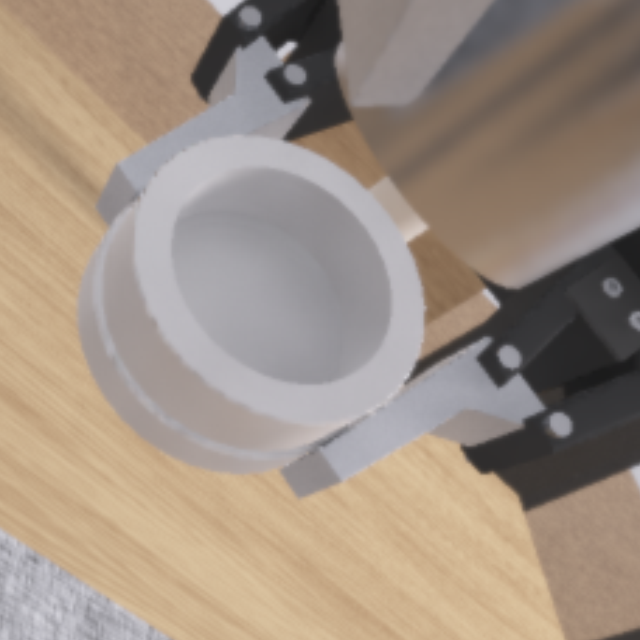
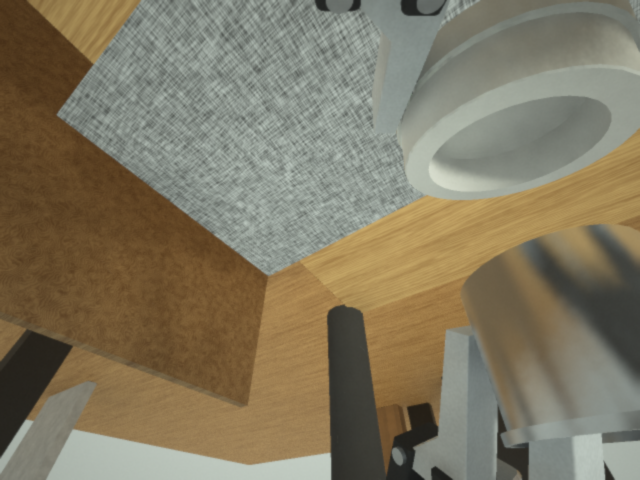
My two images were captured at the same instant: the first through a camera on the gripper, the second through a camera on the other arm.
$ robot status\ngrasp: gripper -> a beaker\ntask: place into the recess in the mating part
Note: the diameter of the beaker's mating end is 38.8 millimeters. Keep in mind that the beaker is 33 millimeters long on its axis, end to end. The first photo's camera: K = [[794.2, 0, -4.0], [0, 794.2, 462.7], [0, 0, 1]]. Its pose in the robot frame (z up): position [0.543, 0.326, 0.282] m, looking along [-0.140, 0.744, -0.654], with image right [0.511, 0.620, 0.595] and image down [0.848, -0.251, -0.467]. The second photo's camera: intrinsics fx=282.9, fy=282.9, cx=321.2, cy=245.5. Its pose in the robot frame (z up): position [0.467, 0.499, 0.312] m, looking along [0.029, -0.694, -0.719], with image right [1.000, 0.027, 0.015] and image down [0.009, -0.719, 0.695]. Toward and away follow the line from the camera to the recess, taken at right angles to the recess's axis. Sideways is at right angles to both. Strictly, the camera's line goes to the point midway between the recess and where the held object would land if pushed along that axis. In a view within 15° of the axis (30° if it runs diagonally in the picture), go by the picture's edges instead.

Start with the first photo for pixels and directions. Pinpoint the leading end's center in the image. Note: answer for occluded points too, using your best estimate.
(438, 160)
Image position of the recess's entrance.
(284, 271)
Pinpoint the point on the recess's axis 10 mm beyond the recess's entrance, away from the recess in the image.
(320, 238)
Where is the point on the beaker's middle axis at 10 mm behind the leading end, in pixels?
(517, 102)
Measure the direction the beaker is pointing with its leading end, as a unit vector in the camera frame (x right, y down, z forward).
[-0.53, 0.40, 0.74]
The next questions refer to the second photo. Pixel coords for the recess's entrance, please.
(507, 155)
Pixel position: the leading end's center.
(542, 277)
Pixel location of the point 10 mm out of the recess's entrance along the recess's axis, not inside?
(515, 187)
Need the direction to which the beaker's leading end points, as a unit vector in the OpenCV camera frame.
[-0.04, -0.78, 0.63]
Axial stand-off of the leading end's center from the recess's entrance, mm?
34 mm
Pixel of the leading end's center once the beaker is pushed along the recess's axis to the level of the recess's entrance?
(514, 159)
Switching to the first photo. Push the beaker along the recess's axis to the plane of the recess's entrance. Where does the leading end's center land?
(287, 290)
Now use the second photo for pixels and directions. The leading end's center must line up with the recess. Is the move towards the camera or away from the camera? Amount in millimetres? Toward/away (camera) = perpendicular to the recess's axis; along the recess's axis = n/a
towards, 3 mm
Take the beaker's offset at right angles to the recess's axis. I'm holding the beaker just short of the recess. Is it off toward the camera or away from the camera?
It's off away from the camera.
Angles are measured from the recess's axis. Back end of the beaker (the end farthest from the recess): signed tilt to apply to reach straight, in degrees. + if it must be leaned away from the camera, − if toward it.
16°
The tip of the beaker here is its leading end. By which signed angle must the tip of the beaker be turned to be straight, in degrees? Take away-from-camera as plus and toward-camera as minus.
-16°
